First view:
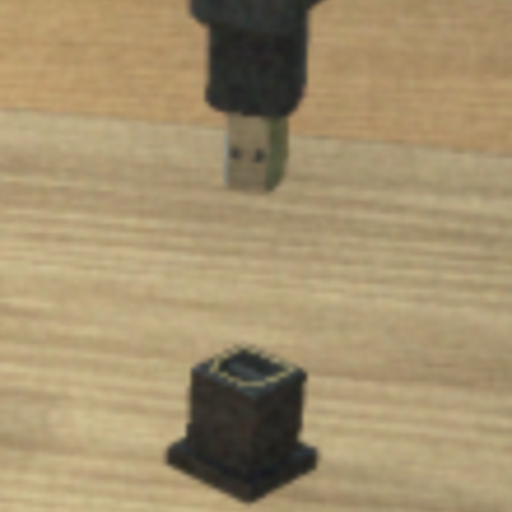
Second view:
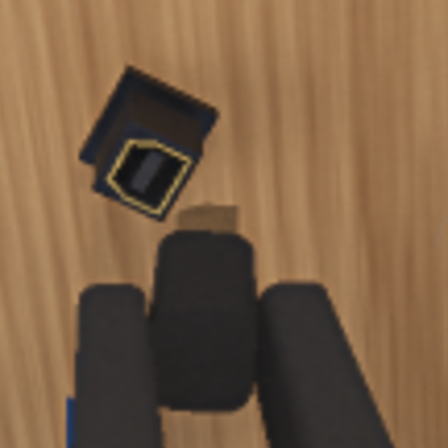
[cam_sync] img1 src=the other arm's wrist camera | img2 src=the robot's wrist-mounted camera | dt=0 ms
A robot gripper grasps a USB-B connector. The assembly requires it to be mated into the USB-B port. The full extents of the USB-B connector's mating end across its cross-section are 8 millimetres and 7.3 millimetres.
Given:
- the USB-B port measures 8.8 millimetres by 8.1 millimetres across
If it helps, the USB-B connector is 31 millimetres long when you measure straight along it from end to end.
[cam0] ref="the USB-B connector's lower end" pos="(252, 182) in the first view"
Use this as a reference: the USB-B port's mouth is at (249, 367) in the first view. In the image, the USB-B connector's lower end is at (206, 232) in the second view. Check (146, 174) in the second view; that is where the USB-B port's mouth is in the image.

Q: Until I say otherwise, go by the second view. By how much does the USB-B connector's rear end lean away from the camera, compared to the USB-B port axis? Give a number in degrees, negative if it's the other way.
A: -1.3
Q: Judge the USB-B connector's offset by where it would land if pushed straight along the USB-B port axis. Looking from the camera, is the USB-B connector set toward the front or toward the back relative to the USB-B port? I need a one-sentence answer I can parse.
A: It is set toward the front.
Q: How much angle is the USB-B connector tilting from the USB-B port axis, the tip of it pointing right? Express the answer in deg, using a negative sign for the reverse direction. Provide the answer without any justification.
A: 2.8
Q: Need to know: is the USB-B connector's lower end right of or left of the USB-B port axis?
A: Right
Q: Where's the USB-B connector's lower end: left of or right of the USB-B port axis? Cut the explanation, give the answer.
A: Right
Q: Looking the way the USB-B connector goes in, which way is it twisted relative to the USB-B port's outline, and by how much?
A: Counterclockwise, 26.1°
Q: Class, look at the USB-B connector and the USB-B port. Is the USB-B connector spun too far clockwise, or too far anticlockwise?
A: anticlockwise
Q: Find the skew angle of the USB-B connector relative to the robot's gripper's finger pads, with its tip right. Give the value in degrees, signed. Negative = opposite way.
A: 7.6
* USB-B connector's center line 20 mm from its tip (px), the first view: (258, 42)
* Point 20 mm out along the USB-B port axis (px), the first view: (259, 236)
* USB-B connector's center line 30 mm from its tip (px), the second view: (200, 358)
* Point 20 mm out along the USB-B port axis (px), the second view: (145, 238)
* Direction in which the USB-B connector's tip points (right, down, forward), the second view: [0.10, -0.44, 0.89]
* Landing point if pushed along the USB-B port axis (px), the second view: (201, 154)
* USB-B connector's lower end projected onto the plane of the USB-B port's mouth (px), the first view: (240, 341)
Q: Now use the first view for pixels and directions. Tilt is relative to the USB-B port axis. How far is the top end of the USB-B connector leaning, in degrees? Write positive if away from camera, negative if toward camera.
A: -2.6°
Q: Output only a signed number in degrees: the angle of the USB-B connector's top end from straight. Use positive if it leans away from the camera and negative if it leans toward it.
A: -2.6
